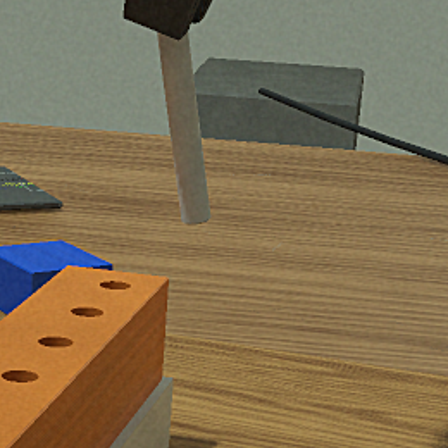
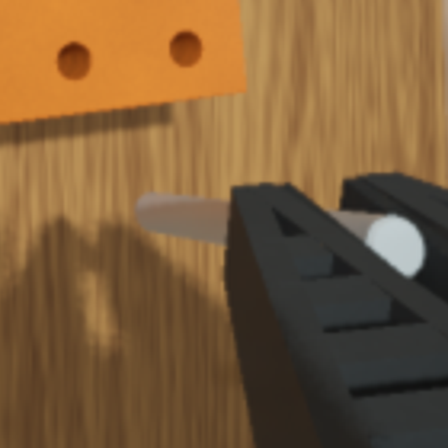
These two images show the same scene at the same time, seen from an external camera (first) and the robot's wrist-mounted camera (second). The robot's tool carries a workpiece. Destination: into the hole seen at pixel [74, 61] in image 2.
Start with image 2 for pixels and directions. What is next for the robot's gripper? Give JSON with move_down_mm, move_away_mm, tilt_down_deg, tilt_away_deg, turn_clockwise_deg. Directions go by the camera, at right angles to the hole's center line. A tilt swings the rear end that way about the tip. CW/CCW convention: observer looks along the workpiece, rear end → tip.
{"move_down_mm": -19.1, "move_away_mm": -6.3, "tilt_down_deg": 7, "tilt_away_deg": 10, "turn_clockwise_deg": 0}

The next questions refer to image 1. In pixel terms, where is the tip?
(196, 220)

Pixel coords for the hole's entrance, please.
(87, 312)

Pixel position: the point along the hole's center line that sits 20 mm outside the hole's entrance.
(92, 209)

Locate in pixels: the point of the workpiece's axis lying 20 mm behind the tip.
(182, 113)

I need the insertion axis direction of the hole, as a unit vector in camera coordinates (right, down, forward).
[-0.05, 0.93, 0.37]

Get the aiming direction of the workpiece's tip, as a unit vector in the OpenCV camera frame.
[0.15, 0.89, 0.43]

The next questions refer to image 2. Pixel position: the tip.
(152, 211)

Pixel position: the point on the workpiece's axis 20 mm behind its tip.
(225, 222)

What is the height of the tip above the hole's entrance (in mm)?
20.1

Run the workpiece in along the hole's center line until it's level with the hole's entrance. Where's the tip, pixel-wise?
(81, 184)

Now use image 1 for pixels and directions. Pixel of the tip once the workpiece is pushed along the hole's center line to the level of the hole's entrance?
(188, 325)

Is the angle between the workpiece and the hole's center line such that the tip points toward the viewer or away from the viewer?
away

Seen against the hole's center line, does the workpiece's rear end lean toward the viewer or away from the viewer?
toward

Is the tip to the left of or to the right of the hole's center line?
right
